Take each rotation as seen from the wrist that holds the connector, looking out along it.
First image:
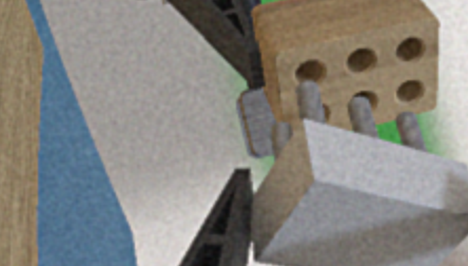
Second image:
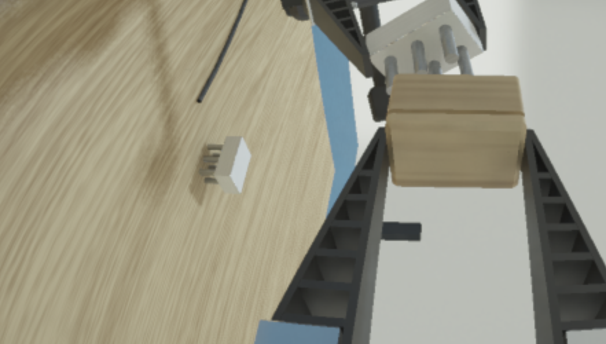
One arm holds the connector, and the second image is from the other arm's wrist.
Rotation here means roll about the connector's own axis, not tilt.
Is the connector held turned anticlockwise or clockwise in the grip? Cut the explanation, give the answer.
Clockwise
